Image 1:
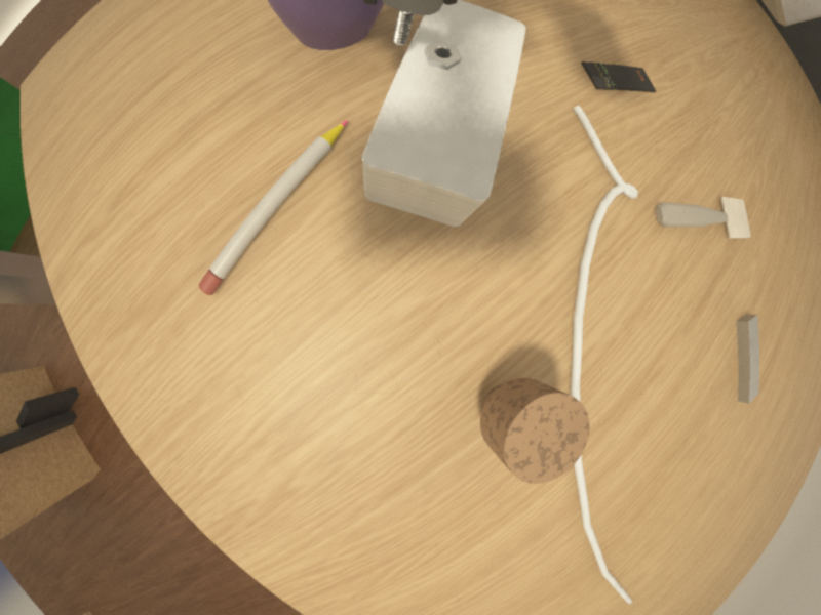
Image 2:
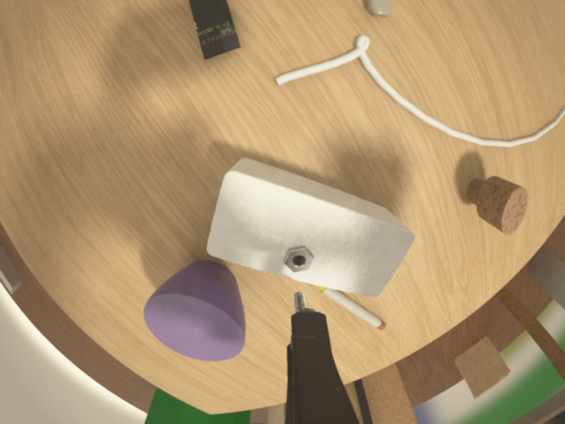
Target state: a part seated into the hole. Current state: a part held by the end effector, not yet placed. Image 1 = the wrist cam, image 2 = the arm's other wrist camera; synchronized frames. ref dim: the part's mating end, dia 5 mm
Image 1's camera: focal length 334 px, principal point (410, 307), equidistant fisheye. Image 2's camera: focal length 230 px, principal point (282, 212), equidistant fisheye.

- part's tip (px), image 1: (400, 41)
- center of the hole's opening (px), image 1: (443, 52)
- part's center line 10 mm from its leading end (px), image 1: (404, 21)
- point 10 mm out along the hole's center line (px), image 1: (448, 34)
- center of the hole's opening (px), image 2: (299, 261)
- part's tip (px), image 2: (298, 295)
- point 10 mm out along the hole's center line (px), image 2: (300, 274)
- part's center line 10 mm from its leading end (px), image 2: (300, 309)
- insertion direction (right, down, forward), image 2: [-0.01, -0.37, 0.93]
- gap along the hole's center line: 5.2 mm
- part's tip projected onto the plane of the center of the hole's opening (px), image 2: (298, 288)
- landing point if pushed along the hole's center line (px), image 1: (398, 50)

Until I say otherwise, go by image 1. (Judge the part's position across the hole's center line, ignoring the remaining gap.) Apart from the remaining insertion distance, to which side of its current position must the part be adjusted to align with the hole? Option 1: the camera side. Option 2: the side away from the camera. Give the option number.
2

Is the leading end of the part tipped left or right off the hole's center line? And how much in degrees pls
3° left

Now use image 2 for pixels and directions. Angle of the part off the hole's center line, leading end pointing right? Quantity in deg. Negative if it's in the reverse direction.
0
